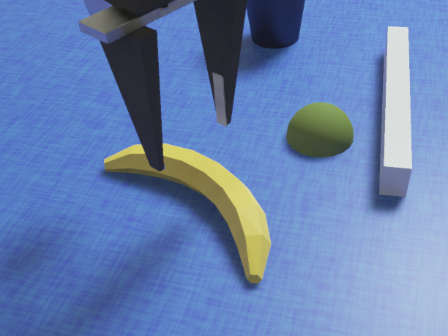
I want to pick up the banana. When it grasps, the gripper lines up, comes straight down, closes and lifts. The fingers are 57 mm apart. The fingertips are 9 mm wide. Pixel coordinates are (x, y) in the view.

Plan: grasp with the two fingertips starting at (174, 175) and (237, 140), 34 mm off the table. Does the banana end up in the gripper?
No
